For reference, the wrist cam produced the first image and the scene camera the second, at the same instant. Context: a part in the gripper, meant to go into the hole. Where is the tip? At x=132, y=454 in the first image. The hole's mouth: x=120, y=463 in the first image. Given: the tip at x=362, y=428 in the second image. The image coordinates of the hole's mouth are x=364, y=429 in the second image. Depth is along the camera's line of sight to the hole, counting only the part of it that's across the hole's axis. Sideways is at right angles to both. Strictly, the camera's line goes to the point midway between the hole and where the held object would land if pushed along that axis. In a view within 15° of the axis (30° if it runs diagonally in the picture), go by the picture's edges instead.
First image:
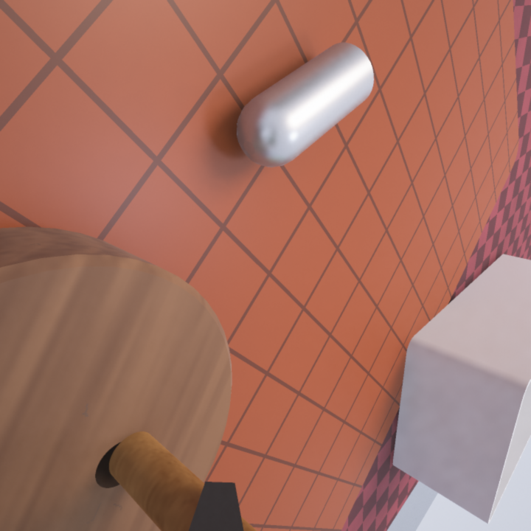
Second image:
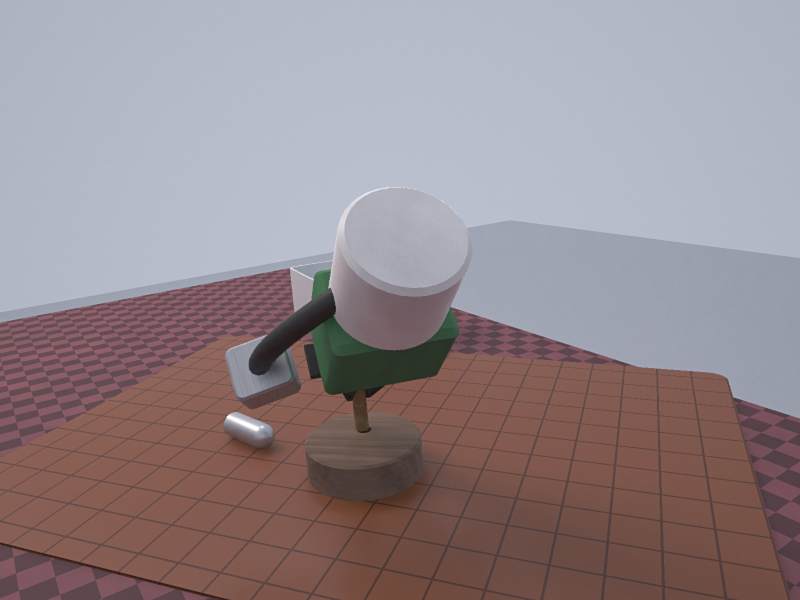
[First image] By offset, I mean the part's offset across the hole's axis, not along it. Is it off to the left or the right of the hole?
right

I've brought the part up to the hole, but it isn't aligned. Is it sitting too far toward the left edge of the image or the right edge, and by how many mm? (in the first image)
The right edge, 3 mm

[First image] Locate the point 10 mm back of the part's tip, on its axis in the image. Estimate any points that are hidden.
x=158, y=481

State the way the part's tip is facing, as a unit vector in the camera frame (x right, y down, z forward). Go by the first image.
[-0.74, -0.25, 0.63]

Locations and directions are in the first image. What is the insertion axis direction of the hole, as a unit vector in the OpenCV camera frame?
[-0.72, -0.26, 0.65]

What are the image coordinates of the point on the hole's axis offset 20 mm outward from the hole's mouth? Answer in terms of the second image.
x=362, y=405

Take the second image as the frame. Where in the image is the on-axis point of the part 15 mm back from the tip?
x=360, y=409

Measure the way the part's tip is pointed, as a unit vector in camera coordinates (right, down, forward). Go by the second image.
[0.07, 0.97, 0.25]

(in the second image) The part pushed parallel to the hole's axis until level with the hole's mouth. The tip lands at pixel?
x=362, y=428

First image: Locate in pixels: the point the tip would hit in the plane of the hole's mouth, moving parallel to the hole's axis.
x=131, y=454

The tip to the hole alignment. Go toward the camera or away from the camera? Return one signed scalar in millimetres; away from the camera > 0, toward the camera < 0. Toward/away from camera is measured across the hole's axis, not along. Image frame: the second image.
-2

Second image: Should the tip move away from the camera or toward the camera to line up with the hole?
Toward

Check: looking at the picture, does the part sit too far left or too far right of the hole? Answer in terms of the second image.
Too far left

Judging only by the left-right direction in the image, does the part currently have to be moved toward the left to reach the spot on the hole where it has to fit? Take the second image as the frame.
No
